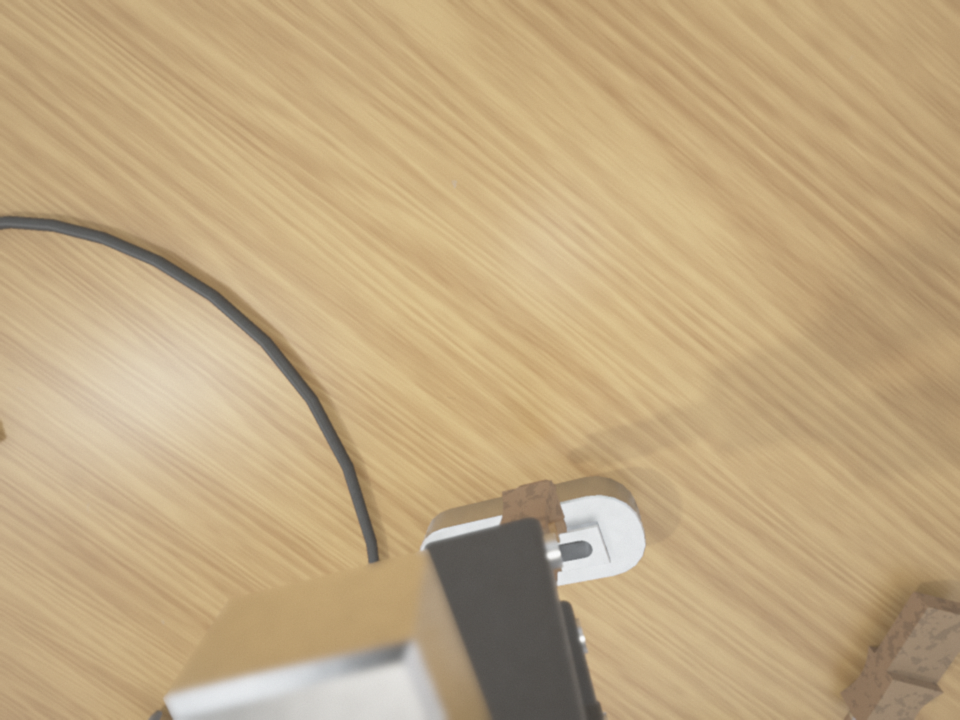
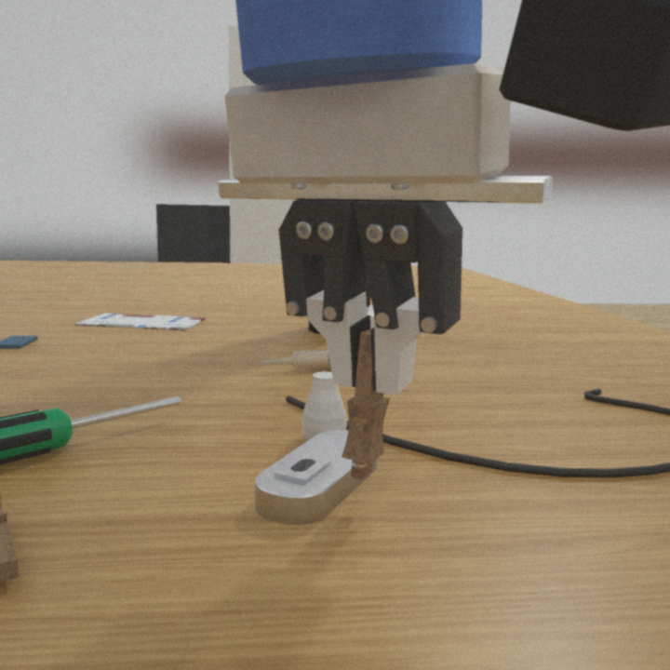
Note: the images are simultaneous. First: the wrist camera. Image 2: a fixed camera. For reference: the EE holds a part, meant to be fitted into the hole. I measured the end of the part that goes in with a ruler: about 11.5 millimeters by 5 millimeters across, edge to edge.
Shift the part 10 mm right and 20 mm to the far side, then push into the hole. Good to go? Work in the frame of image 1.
No. Swing the part's rear end 3 degrees right and 3 degrees to the far side, pivoting on its tip. Then make that move, and push it straight in.
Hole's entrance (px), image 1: (570,551)
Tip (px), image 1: (535,490)
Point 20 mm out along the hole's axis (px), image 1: (573,608)
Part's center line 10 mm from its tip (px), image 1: (532,510)
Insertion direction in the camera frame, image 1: [0.15, -0.31, 0.94]
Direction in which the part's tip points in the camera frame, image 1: [0.20, -0.27, 0.94]
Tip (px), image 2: (361,473)
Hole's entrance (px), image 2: (303,465)
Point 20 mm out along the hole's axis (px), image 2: (304,412)
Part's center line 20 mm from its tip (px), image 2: (366,419)
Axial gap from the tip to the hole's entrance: 0 mm
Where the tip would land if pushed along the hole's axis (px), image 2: (361,474)
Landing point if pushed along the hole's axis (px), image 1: (535,489)
